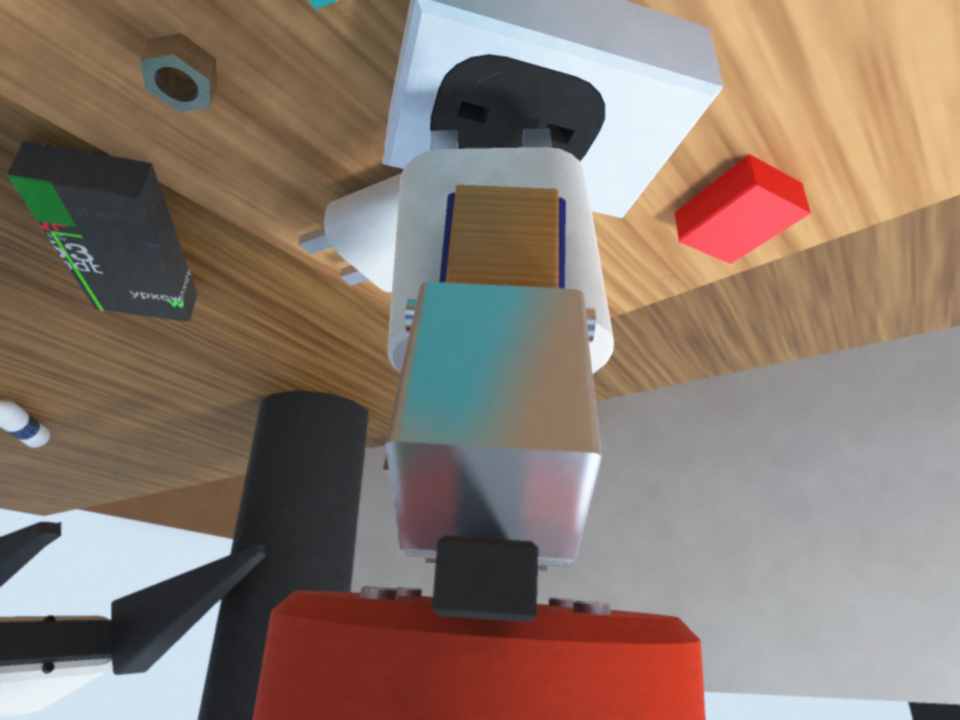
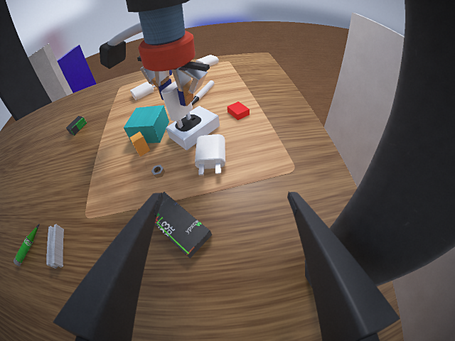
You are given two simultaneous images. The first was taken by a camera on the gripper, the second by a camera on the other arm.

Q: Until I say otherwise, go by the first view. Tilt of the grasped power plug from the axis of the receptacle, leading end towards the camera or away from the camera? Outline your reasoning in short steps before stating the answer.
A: If it were straight, the grasped power plug would be seen about 43° from end-on
It's seen about 37° from end-on
Its tail end leans 43 - 37 = 6° towards the camera, so its leading end points away from the camera
So: Away
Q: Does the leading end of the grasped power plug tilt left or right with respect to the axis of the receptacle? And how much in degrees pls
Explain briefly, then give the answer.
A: Leading end at (490, 135)
10 mm back along its center line: (491, 163)
If it were straight, that would be at (489, 166)
The difference has a component of 1.9 px right
At about 4.3 px/mm, that's 1.9 / 4.3 = 0.4 mm
Its tail end leans asin(0.4 / 10) = 2° that way, so its leading end points left
So: 2 degrees left
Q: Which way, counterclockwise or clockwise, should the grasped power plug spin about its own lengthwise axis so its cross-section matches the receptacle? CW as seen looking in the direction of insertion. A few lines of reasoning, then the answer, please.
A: Across its leading end, its midline runs from (431, 136) to (548, 134)
Matched to the receptacle, that would run from (432, 121) to (544, 148)
So it's rolled about 17° counterclockwise
So: Clockwise
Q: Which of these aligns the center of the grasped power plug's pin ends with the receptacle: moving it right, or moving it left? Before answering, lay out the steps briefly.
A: Leading end at (490, 135), receptacle at (516, 123)
Gap along the axis ≈ 4.4 mm
Pushed straight in, it lands at (490, 122)
Its miss has a component of 26.1 px left
Scale that way ≈ 4.1 px/mm
Offset = 26.1 / 4.1 = 6.4 mm
So: Right
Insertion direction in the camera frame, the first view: [0.02, -0.90, 0.44]
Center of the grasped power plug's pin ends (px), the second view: (185, 122)
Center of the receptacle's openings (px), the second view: (188, 122)
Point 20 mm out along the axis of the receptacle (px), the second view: (185, 112)
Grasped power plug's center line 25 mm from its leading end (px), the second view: (180, 109)
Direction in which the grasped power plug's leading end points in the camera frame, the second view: [0.15, 0.66, 0.73]
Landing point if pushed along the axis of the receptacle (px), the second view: (185, 125)
